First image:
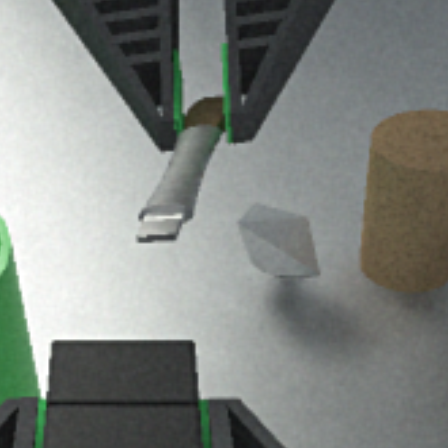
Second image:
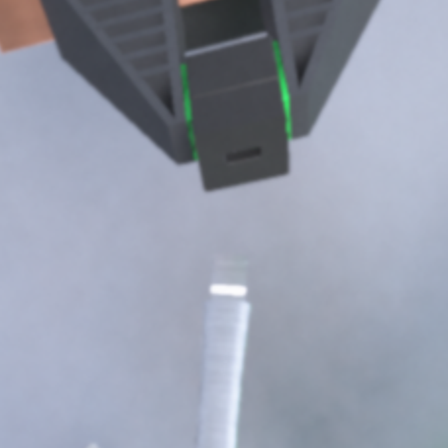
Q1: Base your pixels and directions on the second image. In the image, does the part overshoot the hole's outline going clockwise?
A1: Yes.
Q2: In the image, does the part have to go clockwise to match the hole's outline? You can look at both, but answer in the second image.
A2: No.
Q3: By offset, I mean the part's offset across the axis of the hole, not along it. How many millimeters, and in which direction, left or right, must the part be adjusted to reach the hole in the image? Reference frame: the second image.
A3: 4.8 mm, right
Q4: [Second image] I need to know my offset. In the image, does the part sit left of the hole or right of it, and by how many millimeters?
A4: Left of it, 4.8 mm
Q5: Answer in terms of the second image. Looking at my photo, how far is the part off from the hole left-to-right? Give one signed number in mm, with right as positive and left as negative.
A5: -4.8 mm
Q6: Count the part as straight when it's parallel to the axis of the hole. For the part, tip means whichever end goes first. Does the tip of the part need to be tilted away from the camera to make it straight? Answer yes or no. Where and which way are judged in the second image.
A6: yes
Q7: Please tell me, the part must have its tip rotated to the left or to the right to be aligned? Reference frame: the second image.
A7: To the left.
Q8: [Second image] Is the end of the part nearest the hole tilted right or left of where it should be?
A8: right
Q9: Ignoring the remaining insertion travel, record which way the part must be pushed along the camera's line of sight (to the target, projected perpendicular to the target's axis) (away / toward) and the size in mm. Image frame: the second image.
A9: Away, 1.7 mm
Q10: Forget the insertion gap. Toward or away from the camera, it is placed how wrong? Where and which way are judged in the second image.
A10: Too much toward the camera
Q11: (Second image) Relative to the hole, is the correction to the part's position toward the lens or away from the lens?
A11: Away from the lens
